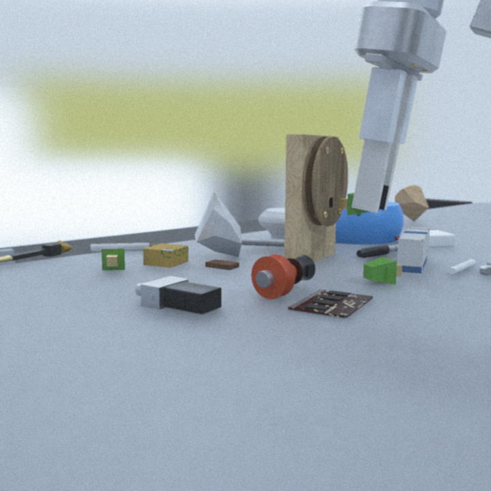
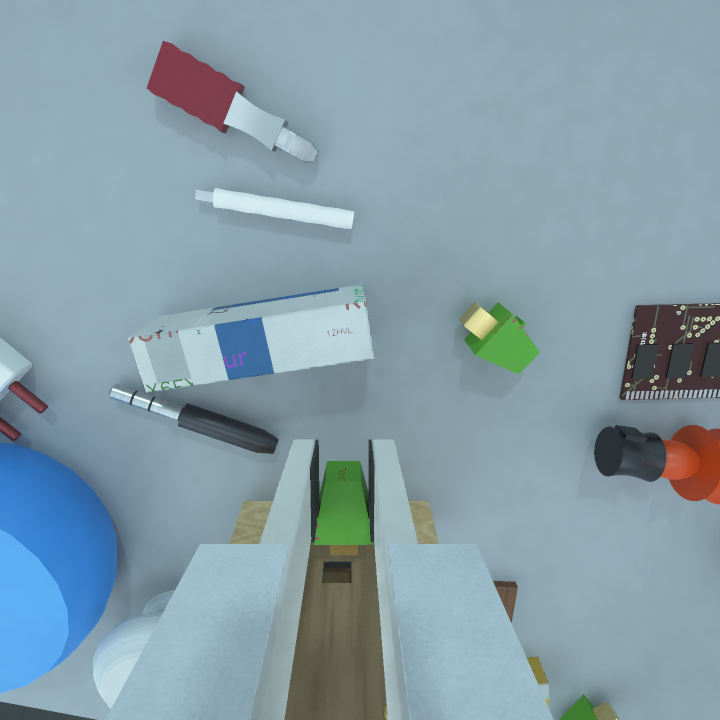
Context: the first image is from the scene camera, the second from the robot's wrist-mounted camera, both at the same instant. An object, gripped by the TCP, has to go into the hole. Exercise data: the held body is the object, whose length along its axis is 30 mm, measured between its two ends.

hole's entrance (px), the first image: (331, 202)
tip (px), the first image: (341, 203)
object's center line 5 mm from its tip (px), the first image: (346, 203)
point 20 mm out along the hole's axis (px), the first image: (351, 203)
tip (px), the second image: (344, 546)
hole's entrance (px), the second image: (337, 572)
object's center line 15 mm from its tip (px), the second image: (343, 509)
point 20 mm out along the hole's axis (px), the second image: (336, 524)
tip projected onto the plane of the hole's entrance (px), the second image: (344, 571)
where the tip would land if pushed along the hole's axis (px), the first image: (330, 202)
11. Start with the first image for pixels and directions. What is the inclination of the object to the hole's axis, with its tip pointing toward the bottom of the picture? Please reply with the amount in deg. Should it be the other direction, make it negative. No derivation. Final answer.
0
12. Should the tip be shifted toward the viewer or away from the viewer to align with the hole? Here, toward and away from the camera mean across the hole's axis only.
away
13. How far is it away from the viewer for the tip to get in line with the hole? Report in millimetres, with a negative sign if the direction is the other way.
2.5
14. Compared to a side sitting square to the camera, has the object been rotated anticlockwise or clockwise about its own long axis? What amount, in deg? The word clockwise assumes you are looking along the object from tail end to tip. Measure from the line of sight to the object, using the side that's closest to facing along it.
Unclear from this view: probably between 12° clockwise and 36° anticlockwise. A closer look or another angle would help.
